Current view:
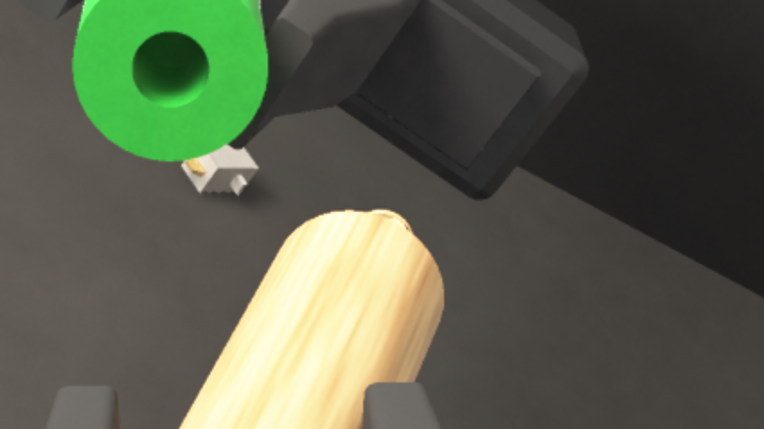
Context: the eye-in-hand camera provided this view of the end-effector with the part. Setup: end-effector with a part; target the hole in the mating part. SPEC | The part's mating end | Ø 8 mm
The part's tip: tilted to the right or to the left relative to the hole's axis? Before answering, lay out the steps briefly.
Tip at (383, 237)
30 mm back along its center line: (323, 359)
If it were straight, that would be at (417, 359)
The difference has a component of 92.5 px to the left
At about 9.32 px/mm, that's 92.5 / 9.32 = 9.9 mm
Its back end leans asin(9.9 / 30) = 19° that way, so its tip points to the right
So: right

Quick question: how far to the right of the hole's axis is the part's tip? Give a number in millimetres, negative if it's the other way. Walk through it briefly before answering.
Tip at (383, 237), hole at (170, 69)
Gap along the axis ≈ 1.4 mm
Pushed straight in, it lands at (382, 232)
Its miss has a component of 186.1 px to the right
Scale that way ≈ 8.19 px/mm
Offset = 186.1 / 8.19 = 22.7 mm
So: 22.7

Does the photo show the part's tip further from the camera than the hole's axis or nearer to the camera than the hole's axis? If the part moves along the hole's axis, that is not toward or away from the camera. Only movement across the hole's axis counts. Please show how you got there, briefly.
Tip at (383, 237), hole at (170, 69)
Gap along the axis ≈ 1.4 mm
Pushed straight in, it lands at (382, 232)
Its miss has a component of 193.9 px further from the camera
Scale that way ≈ 7.65 px/mm
Offset = 193.9 / 7.65 = 25.3 mm
So: further

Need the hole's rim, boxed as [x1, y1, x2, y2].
[132, 31, 209, 106]

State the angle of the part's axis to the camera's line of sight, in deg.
29

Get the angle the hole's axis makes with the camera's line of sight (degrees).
19

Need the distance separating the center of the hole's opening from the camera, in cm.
16.3 cm
